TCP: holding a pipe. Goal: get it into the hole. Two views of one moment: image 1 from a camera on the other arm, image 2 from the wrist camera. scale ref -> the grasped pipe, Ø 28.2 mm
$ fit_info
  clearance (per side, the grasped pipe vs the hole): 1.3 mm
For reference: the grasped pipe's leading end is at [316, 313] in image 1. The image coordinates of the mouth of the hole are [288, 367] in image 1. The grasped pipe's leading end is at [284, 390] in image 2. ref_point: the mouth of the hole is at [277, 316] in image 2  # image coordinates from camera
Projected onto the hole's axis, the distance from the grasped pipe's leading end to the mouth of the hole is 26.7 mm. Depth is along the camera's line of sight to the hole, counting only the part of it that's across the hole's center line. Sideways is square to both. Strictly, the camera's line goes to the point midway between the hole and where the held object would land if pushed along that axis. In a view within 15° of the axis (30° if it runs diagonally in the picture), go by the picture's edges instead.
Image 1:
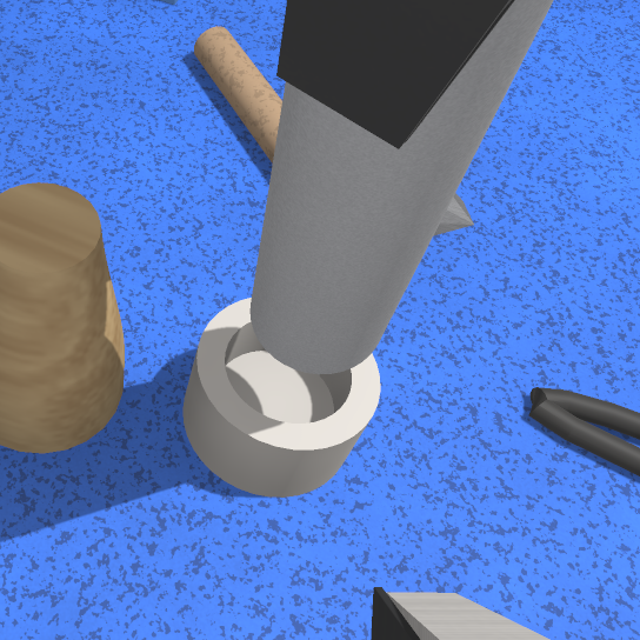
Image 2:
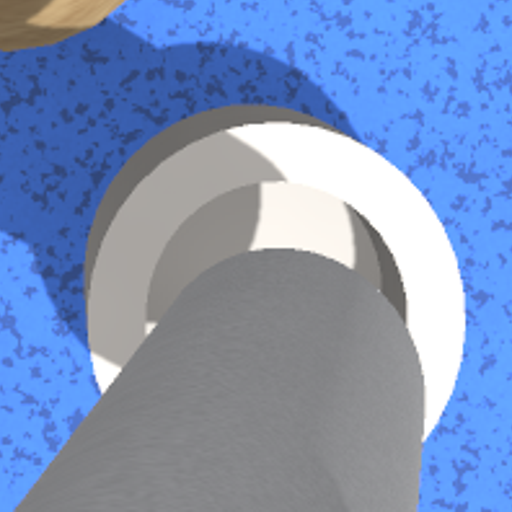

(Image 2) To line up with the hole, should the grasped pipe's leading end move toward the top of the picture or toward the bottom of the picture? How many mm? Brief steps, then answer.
Leading end at [284, 390], hole at [277, 316]
Gap along the axis ≈ 26.7 mm
Pushed straight in, it lands at [254, 332]
Its miss has a component of 16.1 px toward the bottom of the picture
Scale that way ≈ 8.84 px/mm
Offset = 16.1 / 8.84 = 1.8 mm
So: up, 1.8 mm
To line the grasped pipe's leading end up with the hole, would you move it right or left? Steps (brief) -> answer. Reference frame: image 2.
Leading end at [284, 390], hole at [277, 316]
Gap along the axis ≈ 26.7 mm
Pushed straight in, it lands at [254, 332]
Its miss has a component of 23.3 px left
Scale that way ≈ 8.5 px/mm
Offset = 23.3 / 8.5 = 2.7 mm
So: right
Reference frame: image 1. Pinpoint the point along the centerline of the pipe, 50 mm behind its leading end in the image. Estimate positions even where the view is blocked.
[358, 183]
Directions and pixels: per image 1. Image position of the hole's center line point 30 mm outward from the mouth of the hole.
[320, 292]
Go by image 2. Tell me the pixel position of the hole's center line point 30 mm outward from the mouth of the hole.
[316, 379]
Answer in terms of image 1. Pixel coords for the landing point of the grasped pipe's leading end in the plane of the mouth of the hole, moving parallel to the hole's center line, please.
[287, 378]
